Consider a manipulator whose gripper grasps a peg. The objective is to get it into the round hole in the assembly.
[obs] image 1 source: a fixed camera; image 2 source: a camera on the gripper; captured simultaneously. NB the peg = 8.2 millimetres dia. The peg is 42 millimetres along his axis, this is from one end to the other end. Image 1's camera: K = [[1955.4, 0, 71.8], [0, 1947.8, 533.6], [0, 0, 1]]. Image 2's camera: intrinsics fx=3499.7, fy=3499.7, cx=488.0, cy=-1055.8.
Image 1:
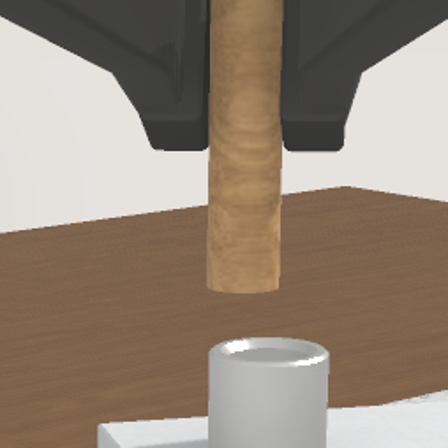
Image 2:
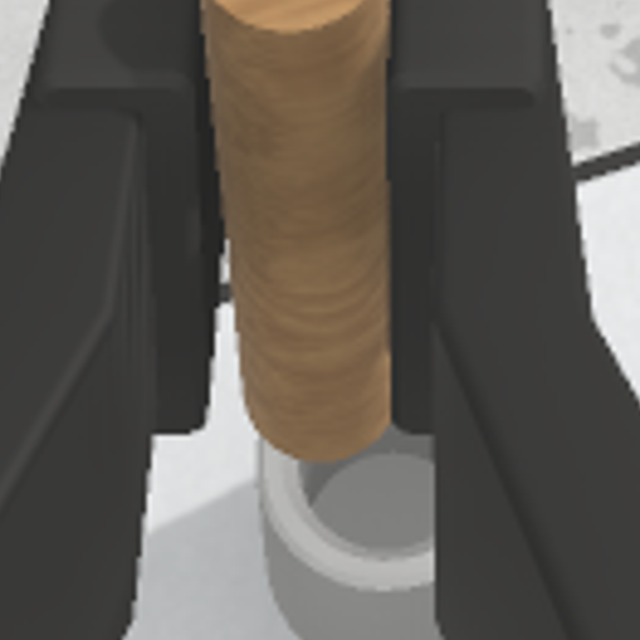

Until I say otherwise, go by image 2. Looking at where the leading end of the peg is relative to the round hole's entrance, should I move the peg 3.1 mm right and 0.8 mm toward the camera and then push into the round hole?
Yes. It's already straight, so go ahead.
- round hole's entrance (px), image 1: (268, 349)
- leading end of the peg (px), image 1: (242, 286)
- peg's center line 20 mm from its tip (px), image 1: (246, 109)
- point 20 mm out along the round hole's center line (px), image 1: (272, 175)
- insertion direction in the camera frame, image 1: [0.01, 0.95, 0.32]
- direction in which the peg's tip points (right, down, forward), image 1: [0.01, 0.95, 0.32]
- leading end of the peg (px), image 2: (322, 381)
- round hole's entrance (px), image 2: (386, 452)
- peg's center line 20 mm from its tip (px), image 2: (309, 193)
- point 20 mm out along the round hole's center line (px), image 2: (378, 275)
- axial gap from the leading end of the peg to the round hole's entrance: 7.3 mm
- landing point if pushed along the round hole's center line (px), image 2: (326, 443)
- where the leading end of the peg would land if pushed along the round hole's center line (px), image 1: (241, 348)
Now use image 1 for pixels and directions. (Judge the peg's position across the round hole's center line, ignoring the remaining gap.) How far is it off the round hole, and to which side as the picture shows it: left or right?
3.1 mm to the left
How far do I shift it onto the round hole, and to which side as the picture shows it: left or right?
3.1 mm to the right
